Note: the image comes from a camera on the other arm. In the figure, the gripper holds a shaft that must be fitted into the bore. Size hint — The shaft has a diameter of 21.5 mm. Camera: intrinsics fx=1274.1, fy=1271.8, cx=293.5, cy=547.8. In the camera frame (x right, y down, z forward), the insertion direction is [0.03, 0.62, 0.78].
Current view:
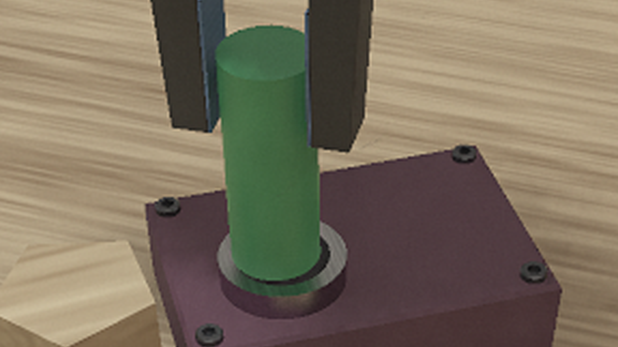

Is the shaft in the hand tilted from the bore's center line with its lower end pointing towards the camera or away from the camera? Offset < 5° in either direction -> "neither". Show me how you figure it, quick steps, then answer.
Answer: If it were straight, the shaft would be seen about 52° from end-on
It's seen about 51° from end-on
Its rear end leans 52 - 51 = 1° towards the camera, so its lower end points away from the camera
Final answer: neither
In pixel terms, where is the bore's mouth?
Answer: (282, 254)
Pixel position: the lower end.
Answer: (275, 251)
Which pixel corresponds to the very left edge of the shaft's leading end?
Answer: (231, 253)
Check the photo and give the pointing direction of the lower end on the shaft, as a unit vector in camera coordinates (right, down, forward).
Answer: [0.03, 0.62, 0.78]
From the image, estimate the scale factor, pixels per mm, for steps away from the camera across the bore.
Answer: 2.6
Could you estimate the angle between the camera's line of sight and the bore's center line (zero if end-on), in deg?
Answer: 52
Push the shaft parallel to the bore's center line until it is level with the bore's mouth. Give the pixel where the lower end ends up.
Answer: (276, 255)
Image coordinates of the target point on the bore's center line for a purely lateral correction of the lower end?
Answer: (282, 250)
